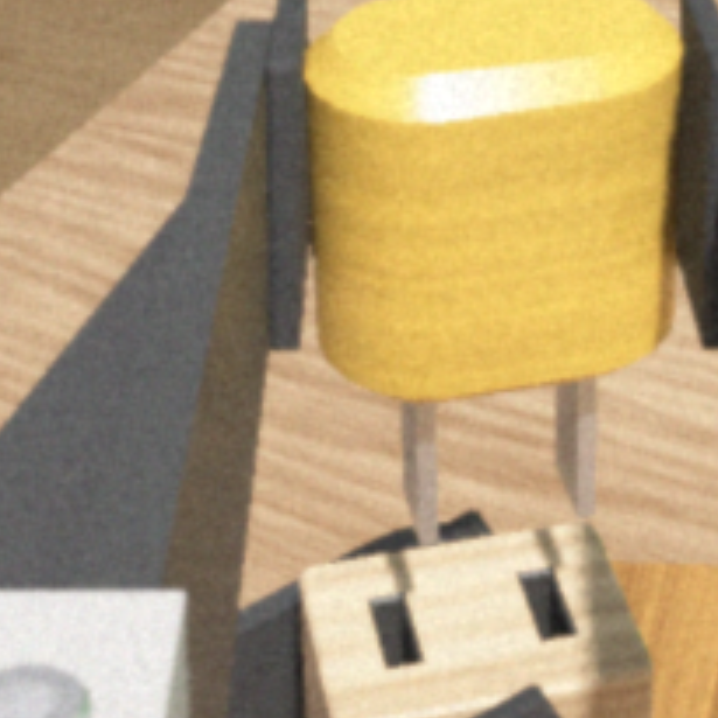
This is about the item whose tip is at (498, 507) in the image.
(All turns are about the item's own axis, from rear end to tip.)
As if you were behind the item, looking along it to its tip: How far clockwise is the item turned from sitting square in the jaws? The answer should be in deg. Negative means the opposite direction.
-12
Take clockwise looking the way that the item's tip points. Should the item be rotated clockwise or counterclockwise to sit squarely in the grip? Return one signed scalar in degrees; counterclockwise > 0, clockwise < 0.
-12
